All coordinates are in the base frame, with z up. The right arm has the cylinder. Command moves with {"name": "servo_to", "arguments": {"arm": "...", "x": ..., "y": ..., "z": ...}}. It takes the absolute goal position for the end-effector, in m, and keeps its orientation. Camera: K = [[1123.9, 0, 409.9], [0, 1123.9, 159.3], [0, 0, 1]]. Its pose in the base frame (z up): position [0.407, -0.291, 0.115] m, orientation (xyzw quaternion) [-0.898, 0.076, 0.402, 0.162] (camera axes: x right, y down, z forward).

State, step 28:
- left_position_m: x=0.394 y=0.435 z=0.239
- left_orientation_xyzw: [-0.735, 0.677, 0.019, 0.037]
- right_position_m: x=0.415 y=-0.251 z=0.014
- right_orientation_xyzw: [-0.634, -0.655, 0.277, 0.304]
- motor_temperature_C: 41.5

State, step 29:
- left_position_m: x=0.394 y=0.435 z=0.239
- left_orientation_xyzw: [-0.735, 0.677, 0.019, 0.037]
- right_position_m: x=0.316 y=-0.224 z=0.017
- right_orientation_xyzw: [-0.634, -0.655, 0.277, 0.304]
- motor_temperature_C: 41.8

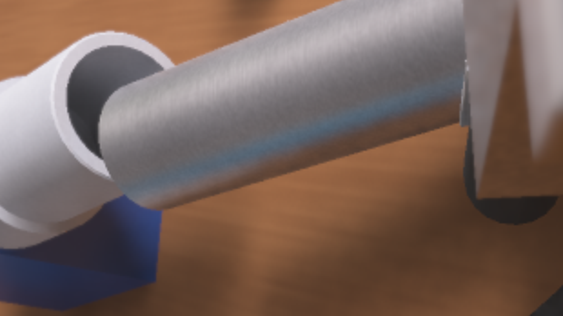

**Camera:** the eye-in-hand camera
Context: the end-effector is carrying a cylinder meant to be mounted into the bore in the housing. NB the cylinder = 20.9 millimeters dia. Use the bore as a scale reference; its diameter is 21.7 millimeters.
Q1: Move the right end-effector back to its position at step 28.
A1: {"name": "servo_to", "arguments": {"arm": "right", "x": 0.415, "y": -0.251, "z": 0.014}}
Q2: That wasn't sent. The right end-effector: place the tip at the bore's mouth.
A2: {"name": "servo_to", "arguments": {"arm": "right", "x": 0.307, "y": -0.214, "z": 0.017}}
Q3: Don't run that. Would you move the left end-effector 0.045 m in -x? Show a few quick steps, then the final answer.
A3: Now at x=0.394 y=0.435 z=0.239
Move by x=-0.045 y=0.000 z=0.000
x: 0.394 - 0.045 = 0.349
y: 0.435 + 0.000 = 0.435
z: 0.239 + 0.000 = 0.239
Final answer: {"name": "servo_to", "arguments": {"arm": "left", "x": 0.349, "y": 0.435, "z": 0.239}}
